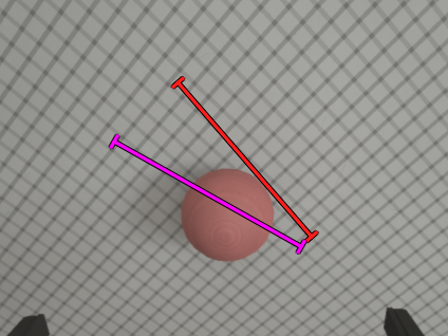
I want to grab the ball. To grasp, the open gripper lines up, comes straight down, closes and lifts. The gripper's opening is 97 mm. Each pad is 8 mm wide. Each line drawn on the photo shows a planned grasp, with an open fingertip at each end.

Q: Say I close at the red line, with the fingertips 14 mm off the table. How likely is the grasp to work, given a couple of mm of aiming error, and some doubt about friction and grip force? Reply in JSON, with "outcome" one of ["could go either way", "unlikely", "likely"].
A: {"outcome": "unlikely"}
